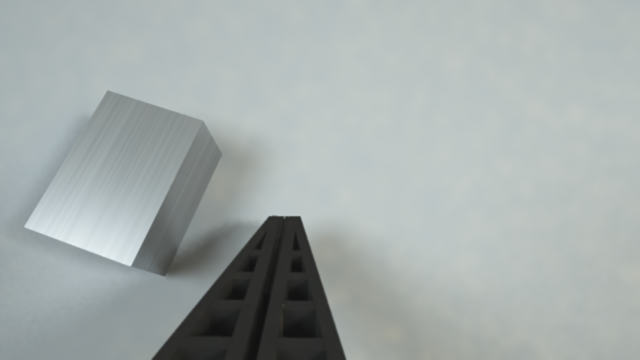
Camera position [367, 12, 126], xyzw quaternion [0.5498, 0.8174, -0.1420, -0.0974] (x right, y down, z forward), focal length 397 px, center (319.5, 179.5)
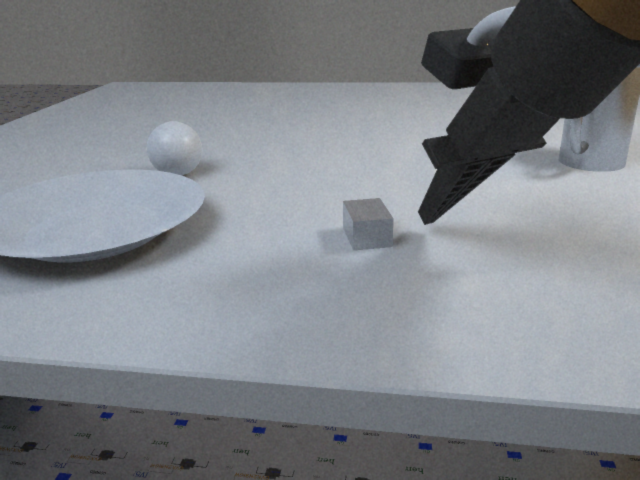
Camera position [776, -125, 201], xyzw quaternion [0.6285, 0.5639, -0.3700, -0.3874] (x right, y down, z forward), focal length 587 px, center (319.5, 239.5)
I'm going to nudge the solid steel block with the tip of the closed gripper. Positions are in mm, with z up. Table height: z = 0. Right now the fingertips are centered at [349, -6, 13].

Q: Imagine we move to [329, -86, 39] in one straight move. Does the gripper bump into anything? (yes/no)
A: yes
